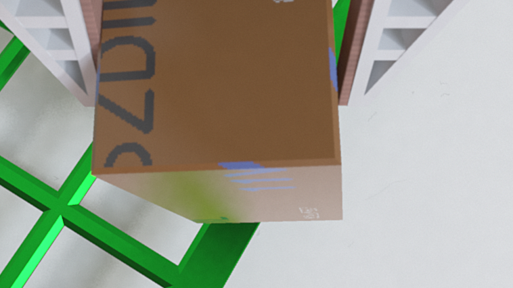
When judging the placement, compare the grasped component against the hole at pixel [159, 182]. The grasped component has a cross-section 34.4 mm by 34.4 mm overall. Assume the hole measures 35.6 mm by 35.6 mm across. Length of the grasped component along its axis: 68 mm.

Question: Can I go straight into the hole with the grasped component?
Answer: No. Swing the grasped component's tail end 10 deg to the right and 3 deg toward the top of the picture, pivoting on its tip. Twist it 31 deg clockwise, as seen from its tail end. Move the grasped component 30 mm to the left and 1 mm toward the top of the picture. Then push it straight in.
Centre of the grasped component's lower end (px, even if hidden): (267, 151)
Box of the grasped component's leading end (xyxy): [201, 83, 339, 220]
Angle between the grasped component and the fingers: 24 deg
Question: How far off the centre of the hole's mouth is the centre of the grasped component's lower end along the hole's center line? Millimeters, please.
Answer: Hard to tell from nearly end-on: roughly 23 to 43 mm. A side view would help.
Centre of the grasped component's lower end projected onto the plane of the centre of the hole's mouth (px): (259, 184)
